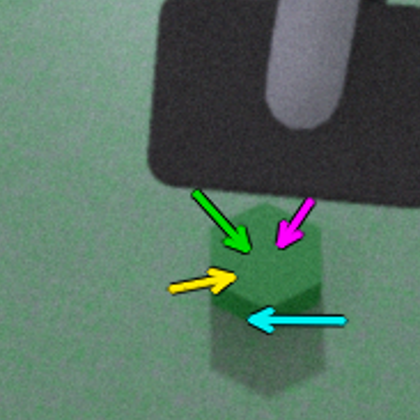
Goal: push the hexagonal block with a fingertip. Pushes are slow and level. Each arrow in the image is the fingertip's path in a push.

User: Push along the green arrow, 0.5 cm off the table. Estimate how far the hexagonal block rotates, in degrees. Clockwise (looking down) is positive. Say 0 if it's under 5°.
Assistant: 0
